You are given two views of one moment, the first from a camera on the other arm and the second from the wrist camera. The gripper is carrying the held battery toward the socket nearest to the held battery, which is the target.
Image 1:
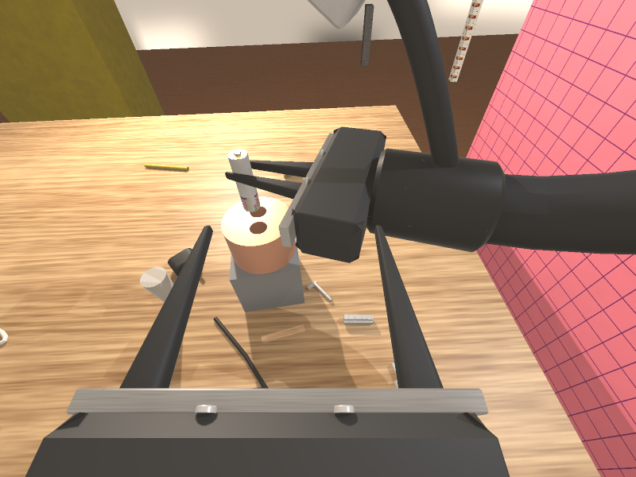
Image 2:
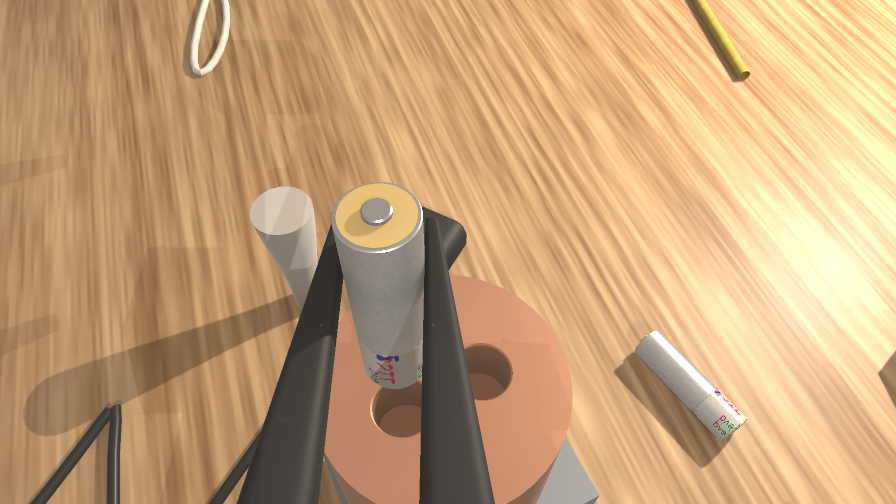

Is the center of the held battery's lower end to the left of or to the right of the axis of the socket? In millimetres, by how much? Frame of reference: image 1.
0 mm

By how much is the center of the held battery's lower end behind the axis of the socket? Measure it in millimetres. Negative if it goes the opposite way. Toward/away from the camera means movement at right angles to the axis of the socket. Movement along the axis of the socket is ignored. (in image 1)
0
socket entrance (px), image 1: (258, 227)
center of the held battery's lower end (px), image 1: (252, 206)
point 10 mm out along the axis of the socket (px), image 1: (256, 220)
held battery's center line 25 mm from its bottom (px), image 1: (245, 182)
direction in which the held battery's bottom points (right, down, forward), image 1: [0.03, 0.67, 0.75]
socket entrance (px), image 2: (402, 406)
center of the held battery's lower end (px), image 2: (396, 359)
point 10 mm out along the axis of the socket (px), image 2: (400, 390)
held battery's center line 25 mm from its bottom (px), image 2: (388, 298)
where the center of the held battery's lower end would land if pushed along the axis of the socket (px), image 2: (402, 404)
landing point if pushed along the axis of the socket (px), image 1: (257, 227)
